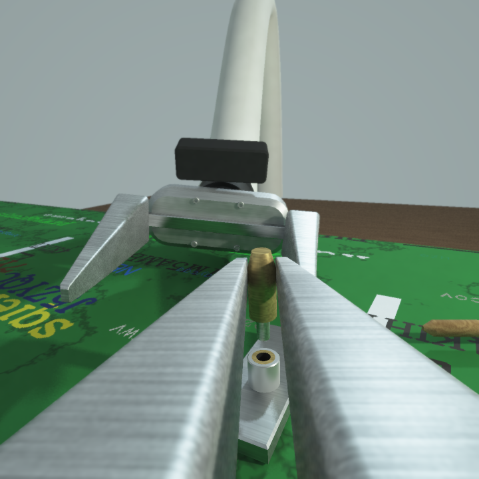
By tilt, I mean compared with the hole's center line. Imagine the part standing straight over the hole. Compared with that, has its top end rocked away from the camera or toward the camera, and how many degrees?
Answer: Toward the camera, 3 degrees.

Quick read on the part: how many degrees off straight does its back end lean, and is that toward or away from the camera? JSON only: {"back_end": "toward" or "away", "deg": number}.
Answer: {"back_end": "toward", "deg": 3}

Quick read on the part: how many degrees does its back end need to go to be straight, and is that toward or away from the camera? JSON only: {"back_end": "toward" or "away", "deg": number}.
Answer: {"back_end": "away", "deg": 3}
